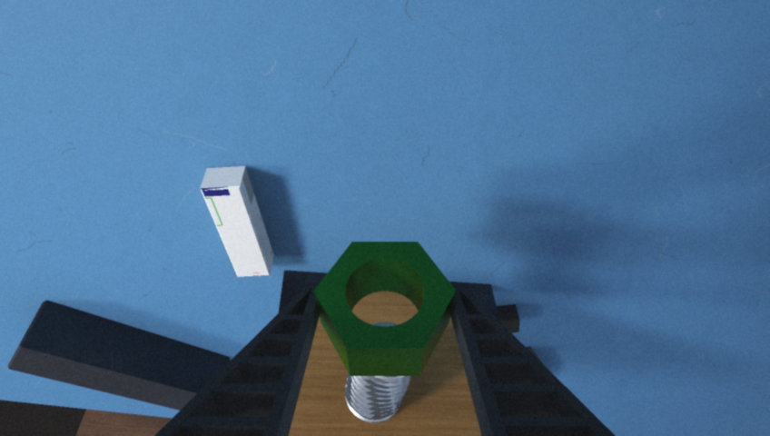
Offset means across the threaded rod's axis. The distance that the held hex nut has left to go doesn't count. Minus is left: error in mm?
-3.7 mm

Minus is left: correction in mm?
3.7 mm

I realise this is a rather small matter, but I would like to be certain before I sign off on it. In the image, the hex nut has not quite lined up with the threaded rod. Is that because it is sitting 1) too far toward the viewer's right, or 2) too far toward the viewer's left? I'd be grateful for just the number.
2

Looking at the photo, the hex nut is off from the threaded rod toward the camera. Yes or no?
No

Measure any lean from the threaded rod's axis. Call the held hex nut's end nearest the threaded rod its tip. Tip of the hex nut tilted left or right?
Right

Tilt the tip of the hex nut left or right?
Left

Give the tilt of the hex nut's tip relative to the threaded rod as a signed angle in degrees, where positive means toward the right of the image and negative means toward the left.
+8°

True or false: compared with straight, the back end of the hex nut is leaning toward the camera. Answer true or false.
true

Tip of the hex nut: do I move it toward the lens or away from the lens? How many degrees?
Toward the lens, 7°

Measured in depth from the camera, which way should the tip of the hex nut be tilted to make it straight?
Toward the camera
